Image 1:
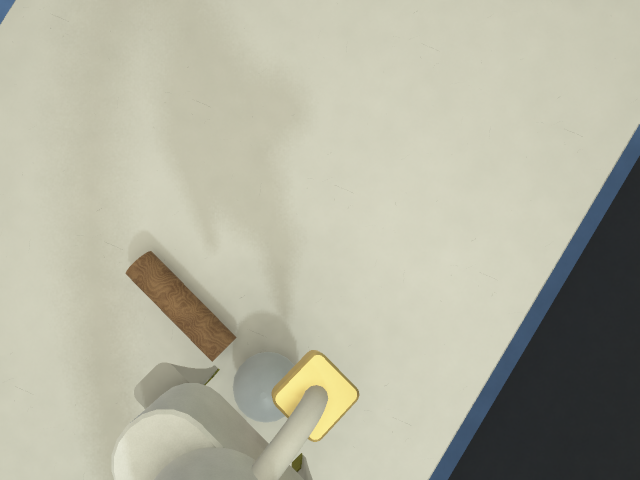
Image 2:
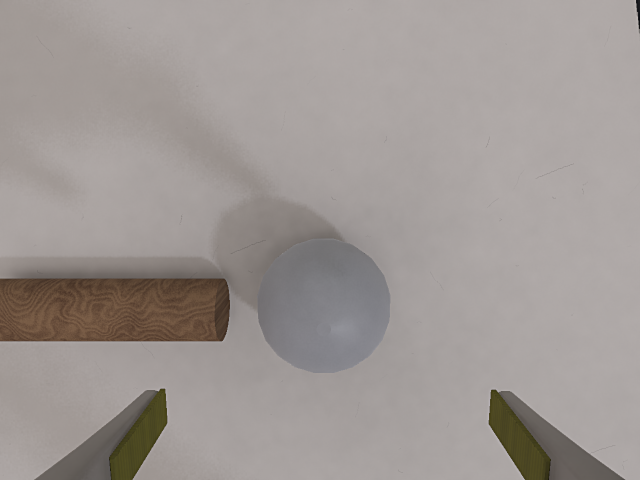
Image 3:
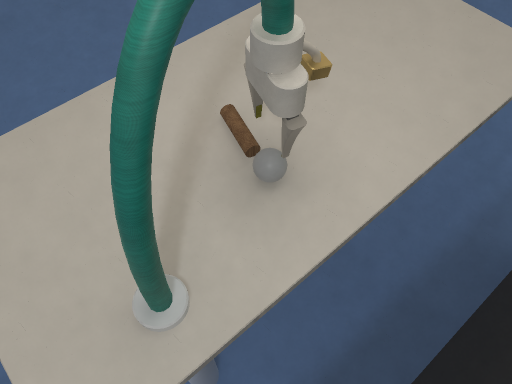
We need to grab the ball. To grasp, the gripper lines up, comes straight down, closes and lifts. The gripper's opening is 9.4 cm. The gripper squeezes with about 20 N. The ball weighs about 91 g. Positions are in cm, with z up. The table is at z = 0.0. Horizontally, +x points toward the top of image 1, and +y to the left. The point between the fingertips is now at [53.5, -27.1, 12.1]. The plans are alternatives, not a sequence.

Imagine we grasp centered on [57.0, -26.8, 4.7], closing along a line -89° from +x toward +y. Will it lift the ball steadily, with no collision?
No

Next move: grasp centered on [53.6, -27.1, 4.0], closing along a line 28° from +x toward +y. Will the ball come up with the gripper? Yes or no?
Yes

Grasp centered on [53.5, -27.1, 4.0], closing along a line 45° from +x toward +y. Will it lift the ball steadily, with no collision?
Yes

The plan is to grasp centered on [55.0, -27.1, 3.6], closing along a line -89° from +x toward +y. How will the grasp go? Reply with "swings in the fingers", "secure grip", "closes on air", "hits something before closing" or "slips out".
secure grip

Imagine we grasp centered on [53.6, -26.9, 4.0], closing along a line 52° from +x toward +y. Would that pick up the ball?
Yes.

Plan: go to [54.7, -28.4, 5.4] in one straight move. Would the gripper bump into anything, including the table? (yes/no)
no
